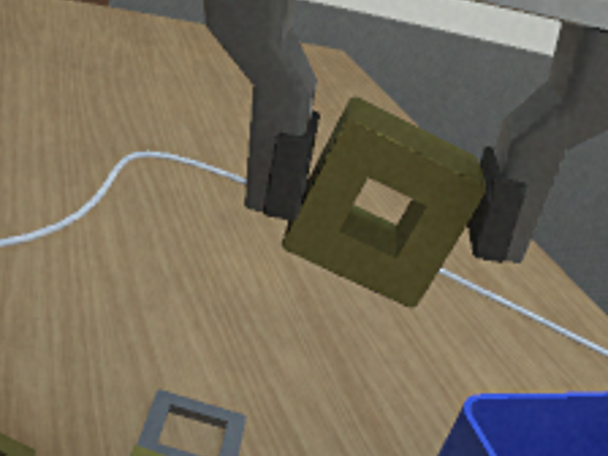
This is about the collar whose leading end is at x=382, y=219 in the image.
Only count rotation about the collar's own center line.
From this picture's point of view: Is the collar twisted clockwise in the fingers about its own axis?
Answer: yes
